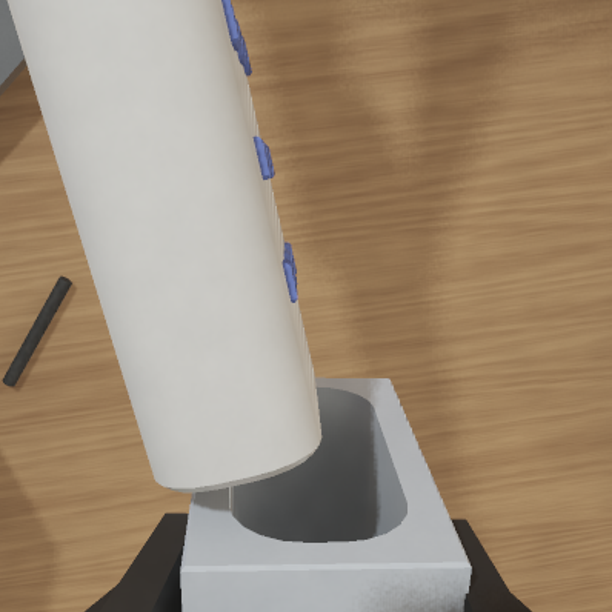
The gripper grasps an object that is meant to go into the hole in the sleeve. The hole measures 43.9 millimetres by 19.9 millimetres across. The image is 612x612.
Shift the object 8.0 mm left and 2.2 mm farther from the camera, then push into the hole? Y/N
No. That move goes the wrong way. Swing the object's rear end 13.9° right and 6.6° closer to the camera, pivoting on its tip. Move the object 8.0 mm right and 2.2 mm farther from the camera. Then slide it straight in.

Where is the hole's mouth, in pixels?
[311, 449]

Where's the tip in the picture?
[247, 424]

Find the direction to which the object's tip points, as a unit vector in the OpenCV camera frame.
[0.22, 0.92, 0.32]

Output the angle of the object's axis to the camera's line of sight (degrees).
73.8

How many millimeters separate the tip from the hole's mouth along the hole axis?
4.4 mm

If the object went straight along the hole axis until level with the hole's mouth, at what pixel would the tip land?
[247, 456]

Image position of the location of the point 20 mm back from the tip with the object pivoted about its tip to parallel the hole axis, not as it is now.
[246, 259]
